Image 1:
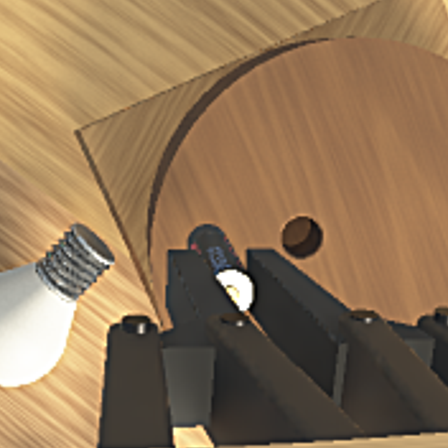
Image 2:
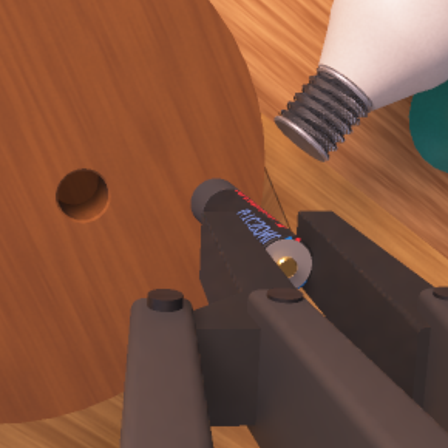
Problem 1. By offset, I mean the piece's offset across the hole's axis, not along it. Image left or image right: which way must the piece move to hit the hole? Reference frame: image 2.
Image left
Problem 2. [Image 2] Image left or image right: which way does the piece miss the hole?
Image right
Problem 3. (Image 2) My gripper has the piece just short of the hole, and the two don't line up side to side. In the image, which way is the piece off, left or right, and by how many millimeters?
Right, 26.7 mm
